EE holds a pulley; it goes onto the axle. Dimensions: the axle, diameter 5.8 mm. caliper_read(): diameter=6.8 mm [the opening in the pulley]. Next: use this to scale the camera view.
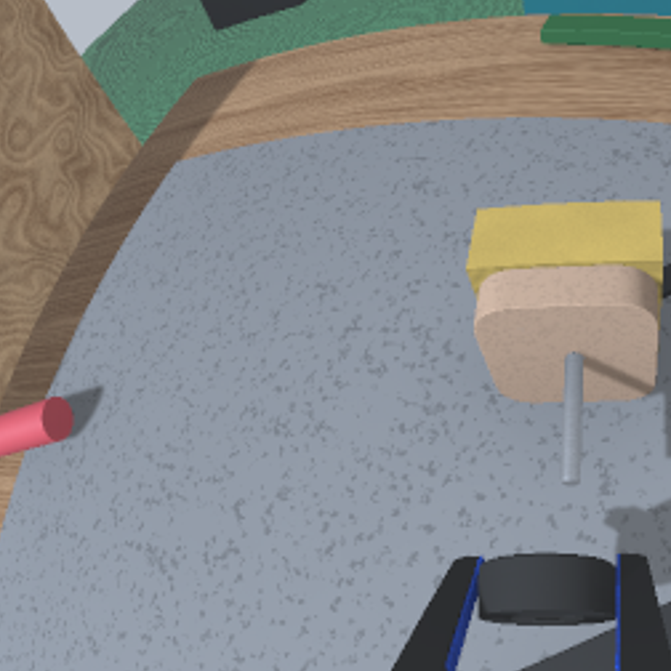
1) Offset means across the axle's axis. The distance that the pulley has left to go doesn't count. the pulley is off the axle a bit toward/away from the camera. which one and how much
toward, 8.0 mm

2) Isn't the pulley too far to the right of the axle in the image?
No

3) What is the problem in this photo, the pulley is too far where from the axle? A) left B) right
A

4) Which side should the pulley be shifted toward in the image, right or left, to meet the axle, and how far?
Right, 5.5 mm
